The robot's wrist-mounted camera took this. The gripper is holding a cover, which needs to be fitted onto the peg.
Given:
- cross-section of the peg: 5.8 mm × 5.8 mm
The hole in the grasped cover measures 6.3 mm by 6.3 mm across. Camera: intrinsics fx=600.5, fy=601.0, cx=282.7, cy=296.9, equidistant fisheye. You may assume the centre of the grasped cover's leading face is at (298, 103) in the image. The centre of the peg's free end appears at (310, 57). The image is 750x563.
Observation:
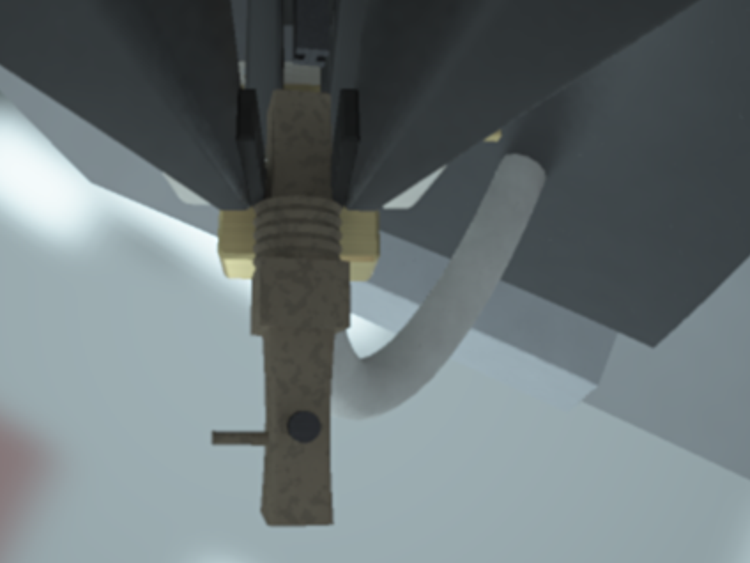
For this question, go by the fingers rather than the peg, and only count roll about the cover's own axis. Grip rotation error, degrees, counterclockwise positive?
-9°

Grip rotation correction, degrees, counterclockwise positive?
+9°

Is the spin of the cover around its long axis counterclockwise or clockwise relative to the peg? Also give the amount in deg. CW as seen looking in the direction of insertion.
0 degrees
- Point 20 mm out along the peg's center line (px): (311, 156)
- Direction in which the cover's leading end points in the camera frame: [0.01, -0.99, 0.16]
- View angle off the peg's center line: 58 degrees
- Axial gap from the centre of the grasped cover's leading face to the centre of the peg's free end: 9.6 mm
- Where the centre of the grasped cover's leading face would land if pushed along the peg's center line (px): (298, 58)
